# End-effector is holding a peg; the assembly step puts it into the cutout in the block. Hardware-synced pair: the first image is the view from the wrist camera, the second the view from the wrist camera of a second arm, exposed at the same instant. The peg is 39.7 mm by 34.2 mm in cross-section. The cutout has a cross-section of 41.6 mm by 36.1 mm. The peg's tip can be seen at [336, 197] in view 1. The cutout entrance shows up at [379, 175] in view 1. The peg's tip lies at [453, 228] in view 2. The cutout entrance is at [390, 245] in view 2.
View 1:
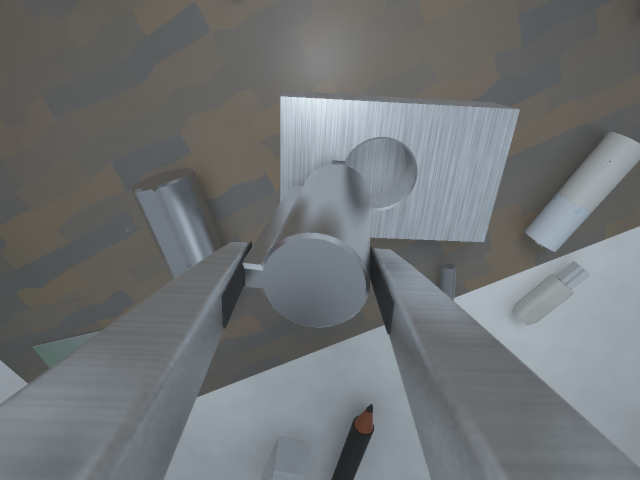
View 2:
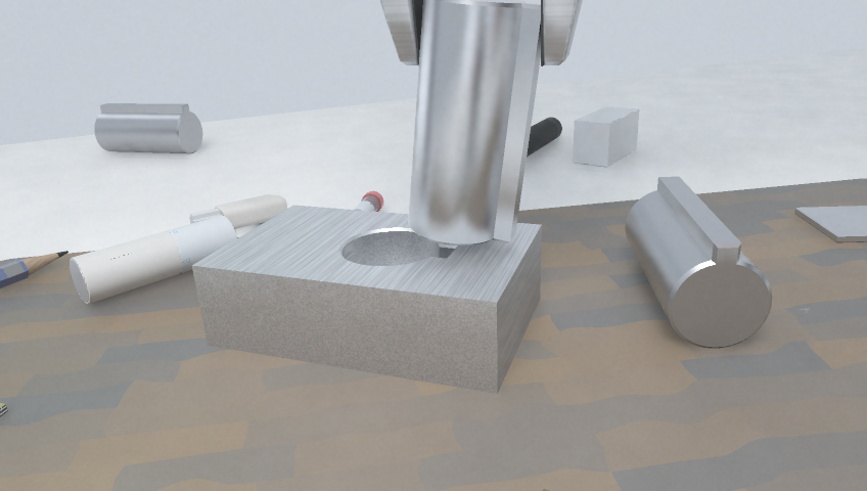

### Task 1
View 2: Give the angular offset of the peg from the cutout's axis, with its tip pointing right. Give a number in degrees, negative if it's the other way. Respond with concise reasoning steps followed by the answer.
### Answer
Tip at [453, 228]
50 mm back along its center line: [467, 93]
If it were straight, that would be at [449, 92]
The difference has a component of 17.3 px right
At about 2.91 px/mm, that's 17.3 / 2.91 = 5.9 mm
Its rear end leans asin(5.9 / 50) = 7° that way, so its tip points left
Answer: -7
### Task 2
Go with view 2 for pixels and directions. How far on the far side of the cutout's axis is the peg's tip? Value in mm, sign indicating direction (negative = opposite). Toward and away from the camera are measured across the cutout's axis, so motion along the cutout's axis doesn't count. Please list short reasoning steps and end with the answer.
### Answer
View 2: tip at [453, 228], cutout at [390, 245]
View 1: tip at [336, 197], cutout at [379, 175]
Let g be the gap along the axis, d the offset away from view 2's camera, and s the offset to the right in view 2
s ≈ 23.9 mm
In view 2 it looks 4.9 mm out along the axis: 0.93 g + 0.37 d - 0.02 s = 4.9
In view 1 it looks -0.7 mm out along the axis: 0.32 g + 0.93 d - 0.18 s = -0.7
Solving: g = 4.9 mm, d = 2.2 mm
Answer: +2.2
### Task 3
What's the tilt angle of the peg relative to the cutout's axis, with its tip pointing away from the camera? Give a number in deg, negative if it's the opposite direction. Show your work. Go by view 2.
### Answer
Tip at [453, 228]
50 mm back along its center line: [467, 93]
If it were straight, that would be at [449, 92]
The difference has a component of 1.1 px toward the camera
At about 0.49 px/mm, that's 1.1 / 0.49 = 2.2 mm
Its rear end leans asin(2.2 / 50) = 3° that way, so its tip points away from the camera
Answer: +3
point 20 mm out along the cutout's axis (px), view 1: [386, 187]
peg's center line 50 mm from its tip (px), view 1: [324, 240]
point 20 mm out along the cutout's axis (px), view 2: [386, 194]
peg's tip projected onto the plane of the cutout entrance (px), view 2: [454, 240]
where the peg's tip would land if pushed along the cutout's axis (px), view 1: [335, 193]
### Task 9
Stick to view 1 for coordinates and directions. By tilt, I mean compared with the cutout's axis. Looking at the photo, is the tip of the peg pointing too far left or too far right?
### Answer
It's pointing too far right.
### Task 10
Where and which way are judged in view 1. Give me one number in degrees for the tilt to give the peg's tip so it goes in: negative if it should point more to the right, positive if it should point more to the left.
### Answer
+7°
